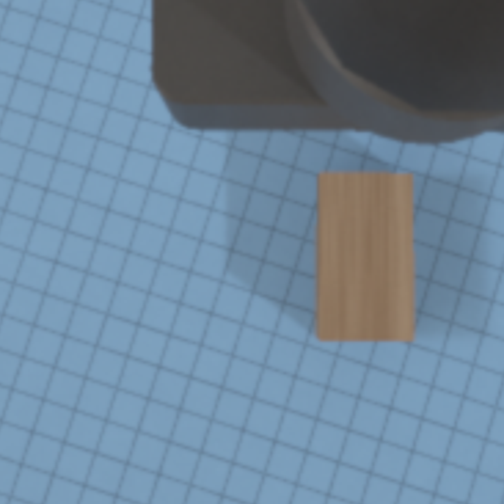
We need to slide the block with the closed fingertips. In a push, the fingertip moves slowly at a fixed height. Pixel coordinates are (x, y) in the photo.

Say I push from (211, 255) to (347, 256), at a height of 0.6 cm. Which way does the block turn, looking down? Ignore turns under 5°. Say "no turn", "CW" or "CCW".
no turn
